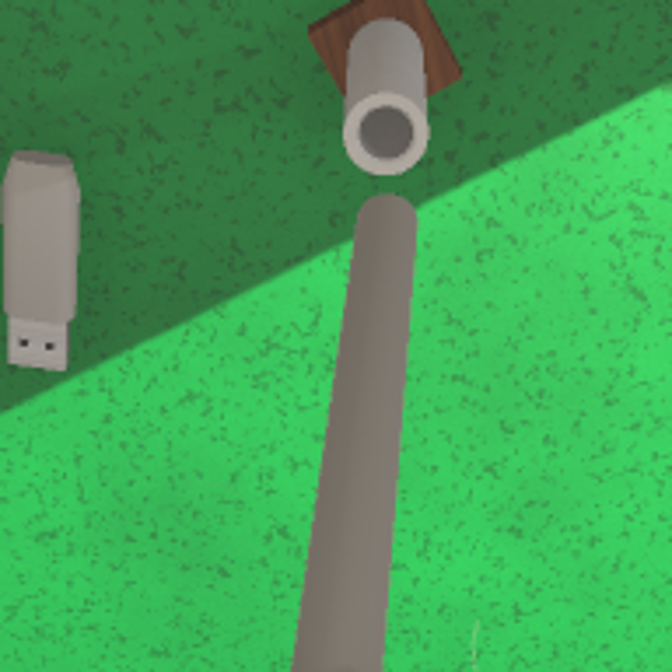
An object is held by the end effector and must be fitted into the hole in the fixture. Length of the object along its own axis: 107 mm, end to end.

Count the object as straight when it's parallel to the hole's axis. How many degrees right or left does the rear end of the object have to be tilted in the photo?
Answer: 3° right.
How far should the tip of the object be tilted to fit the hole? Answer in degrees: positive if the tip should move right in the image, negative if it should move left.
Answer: -3°
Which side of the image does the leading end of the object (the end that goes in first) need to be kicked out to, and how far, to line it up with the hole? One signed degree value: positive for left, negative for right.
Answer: 3°
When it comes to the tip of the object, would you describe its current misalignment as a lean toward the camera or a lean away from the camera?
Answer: Toward
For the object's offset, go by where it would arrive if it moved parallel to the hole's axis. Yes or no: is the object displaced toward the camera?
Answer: Yes
